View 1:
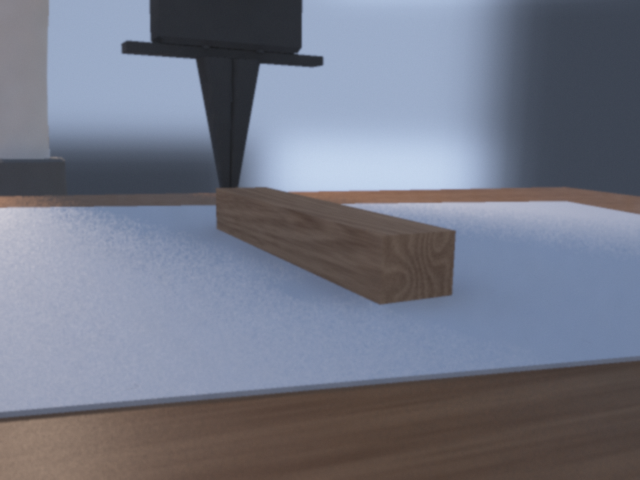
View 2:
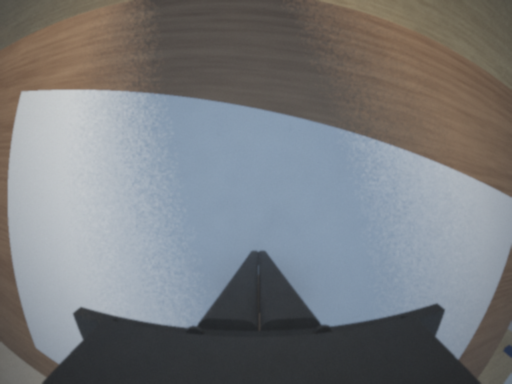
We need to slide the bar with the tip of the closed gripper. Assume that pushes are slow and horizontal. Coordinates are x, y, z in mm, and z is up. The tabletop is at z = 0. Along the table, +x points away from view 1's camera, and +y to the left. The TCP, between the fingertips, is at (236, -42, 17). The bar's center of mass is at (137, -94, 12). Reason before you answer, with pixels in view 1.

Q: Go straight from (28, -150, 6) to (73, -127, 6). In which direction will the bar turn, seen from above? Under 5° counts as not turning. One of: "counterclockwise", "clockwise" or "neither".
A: Center of mass: (306, 229)
Path: (480, 307) to (389, 273)
The line of the push goes through the center of mass.
That leaves almost no lever to turn it.
Answer: neither
